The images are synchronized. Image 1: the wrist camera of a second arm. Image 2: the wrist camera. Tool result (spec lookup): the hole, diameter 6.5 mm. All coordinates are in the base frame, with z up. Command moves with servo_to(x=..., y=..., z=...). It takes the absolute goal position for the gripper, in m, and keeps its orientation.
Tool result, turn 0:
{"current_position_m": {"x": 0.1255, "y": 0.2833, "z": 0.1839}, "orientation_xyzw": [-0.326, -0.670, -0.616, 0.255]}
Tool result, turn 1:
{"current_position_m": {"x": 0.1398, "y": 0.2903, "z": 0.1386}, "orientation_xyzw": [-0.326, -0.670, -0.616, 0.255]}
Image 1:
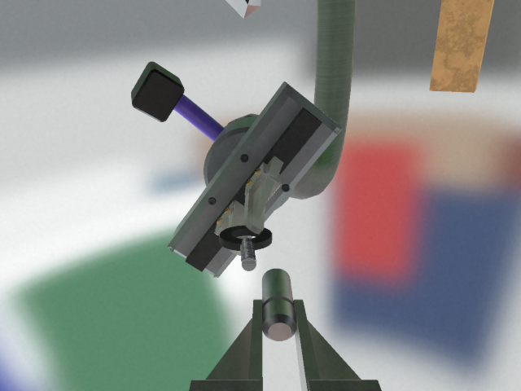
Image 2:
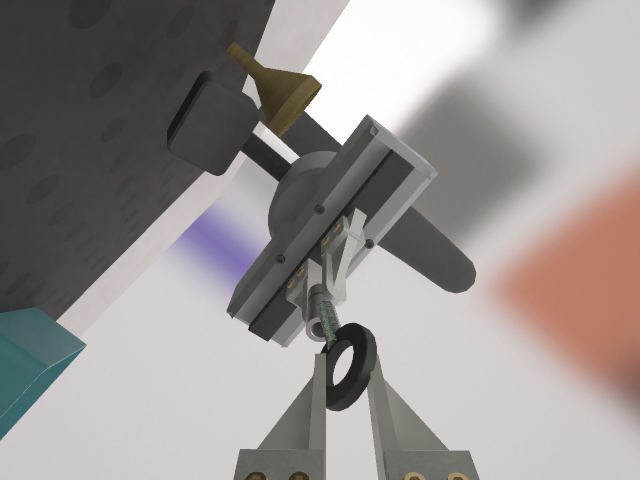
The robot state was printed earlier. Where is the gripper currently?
{"x": 0.1398, "y": 0.2903, "z": 0.1386}
